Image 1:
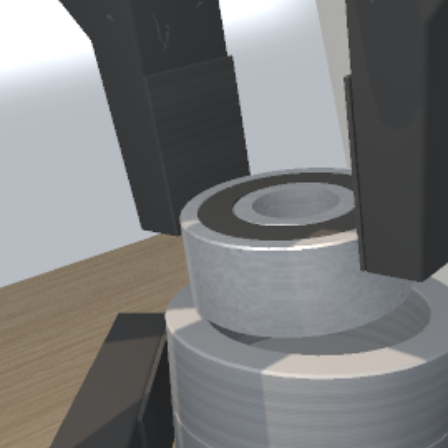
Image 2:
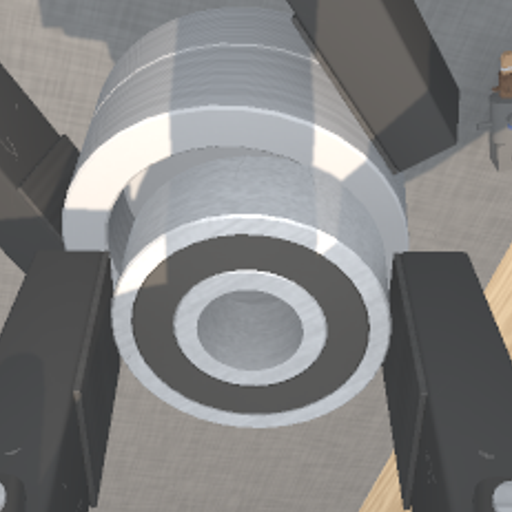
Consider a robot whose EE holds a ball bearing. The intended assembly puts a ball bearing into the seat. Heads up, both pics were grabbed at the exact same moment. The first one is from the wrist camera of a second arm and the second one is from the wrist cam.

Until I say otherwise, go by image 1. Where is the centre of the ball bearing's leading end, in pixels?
[302, 282]
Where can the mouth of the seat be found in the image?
[318, 304]
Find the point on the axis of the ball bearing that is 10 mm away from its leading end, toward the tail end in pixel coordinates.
[297, 220]
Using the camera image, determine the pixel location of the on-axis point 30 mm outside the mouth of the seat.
[321, 99]
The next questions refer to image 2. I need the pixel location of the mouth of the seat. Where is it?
[233, 251]
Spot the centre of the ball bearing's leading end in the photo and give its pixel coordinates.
[255, 267]
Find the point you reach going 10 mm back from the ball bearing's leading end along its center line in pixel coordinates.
[251, 316]
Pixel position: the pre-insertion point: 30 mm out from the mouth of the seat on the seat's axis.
[211, 436]
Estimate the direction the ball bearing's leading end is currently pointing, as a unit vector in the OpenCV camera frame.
[0.06, -0.59, 0.81]
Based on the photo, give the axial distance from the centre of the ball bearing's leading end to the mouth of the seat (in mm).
2.8 mm
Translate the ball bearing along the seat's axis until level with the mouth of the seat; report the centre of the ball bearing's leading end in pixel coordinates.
[256, 252]
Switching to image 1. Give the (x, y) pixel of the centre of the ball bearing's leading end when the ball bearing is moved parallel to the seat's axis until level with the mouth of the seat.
[302, 299]
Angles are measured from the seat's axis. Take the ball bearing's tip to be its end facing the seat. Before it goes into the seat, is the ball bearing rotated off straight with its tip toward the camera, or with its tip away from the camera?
It's rotated with its tip away from the camera.
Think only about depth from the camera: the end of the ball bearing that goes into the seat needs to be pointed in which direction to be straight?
Toward the camera
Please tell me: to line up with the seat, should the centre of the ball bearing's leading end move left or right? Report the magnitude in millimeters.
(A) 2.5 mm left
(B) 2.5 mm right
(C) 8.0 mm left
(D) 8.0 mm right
B
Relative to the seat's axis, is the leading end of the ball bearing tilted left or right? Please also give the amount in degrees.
right, 5°
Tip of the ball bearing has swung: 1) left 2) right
2
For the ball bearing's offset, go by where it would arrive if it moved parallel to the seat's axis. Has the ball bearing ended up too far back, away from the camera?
Yes
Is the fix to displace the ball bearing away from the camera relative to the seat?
No
